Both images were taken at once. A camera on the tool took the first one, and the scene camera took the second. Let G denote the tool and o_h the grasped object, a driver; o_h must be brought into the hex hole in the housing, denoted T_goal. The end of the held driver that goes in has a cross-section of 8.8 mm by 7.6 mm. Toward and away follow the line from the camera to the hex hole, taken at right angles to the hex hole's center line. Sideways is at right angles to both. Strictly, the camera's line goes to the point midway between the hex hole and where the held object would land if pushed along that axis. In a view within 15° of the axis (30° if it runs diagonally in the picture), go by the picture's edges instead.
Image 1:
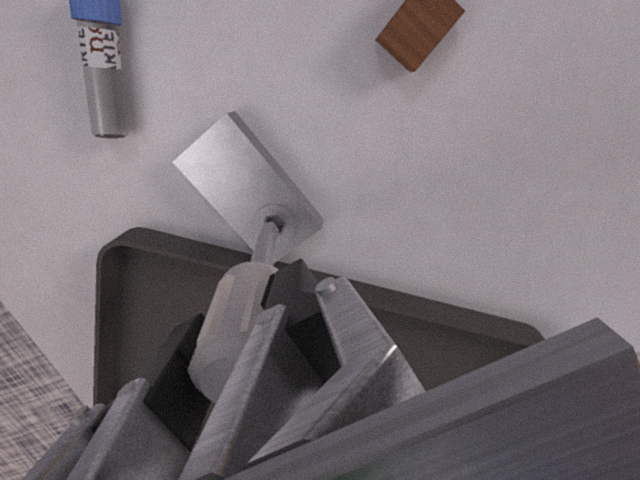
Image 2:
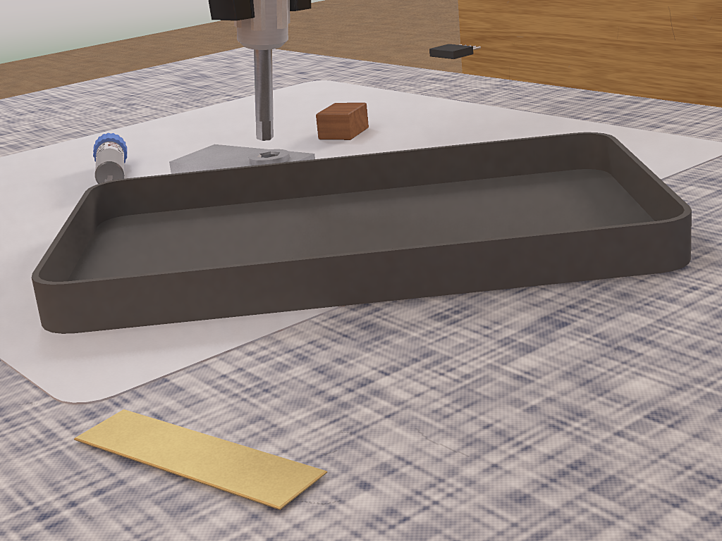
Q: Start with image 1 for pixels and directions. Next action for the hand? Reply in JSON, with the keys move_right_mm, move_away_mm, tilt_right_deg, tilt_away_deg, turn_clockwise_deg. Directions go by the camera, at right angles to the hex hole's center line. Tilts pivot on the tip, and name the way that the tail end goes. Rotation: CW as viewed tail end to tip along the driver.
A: {"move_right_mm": 1.2, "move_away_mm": 0.7, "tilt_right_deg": -7, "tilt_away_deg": -2, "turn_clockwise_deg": -8}
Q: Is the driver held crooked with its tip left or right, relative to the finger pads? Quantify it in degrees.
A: right, 1°
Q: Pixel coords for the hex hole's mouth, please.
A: x=274, y=225
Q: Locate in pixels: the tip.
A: x=269, y=229
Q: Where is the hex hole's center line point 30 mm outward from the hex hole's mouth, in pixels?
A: x=261, y=251
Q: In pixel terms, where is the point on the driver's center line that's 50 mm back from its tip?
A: x=255, y=293
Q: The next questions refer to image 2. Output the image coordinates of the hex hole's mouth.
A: x=268, y=154
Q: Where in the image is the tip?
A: x=264, y=138
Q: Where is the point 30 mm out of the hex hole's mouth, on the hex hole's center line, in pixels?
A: x=261, y=94
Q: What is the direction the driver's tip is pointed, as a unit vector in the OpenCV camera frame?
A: [-0.01, 0.91, 0.41]
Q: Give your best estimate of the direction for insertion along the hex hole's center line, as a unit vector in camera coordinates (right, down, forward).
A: [0.09, 0.93, 0.35]
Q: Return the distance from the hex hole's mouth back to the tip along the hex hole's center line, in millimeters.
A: 8 mm
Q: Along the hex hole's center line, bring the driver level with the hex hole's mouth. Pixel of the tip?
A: x=266, y=154
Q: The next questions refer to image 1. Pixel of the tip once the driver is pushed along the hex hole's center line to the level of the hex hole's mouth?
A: x=272, y=223
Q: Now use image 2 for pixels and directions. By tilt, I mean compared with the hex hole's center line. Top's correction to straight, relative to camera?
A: 4° away from the camera.
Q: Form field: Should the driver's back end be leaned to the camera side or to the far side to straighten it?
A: The back end should be leaned 4° to the far side.
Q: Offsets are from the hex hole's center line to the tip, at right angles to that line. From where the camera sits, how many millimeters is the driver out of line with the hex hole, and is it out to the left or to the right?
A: 1 mm, to the left
